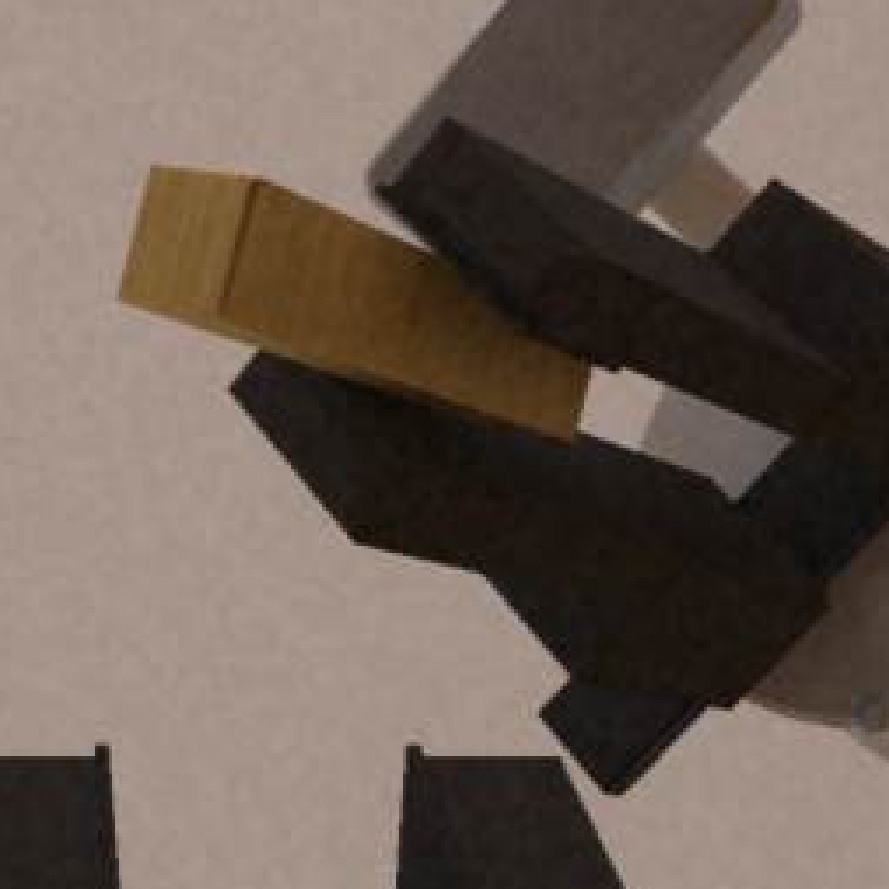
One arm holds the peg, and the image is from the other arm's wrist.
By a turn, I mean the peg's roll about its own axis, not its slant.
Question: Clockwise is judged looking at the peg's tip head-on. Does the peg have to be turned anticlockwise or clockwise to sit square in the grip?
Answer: clockwise
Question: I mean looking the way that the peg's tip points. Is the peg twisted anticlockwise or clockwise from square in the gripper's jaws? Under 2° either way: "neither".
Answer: clockwise
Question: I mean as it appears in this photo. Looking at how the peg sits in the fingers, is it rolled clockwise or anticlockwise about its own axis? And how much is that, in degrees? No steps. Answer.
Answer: 31° anticlockwise
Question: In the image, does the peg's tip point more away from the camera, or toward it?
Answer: toward
